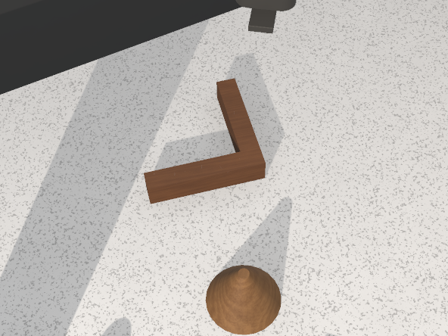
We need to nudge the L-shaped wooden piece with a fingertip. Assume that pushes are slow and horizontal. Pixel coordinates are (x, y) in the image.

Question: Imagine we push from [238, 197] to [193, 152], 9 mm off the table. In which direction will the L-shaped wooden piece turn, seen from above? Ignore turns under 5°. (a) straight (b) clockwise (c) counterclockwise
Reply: b
